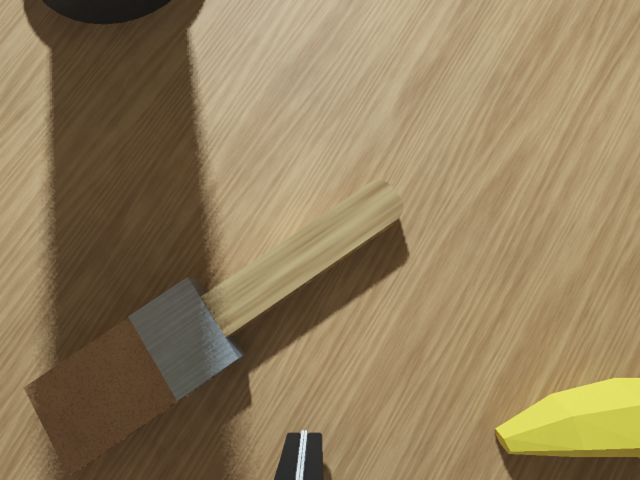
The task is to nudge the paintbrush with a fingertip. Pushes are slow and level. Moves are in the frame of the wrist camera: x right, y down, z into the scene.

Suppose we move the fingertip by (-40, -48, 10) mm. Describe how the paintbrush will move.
It slides along with almost no turn.
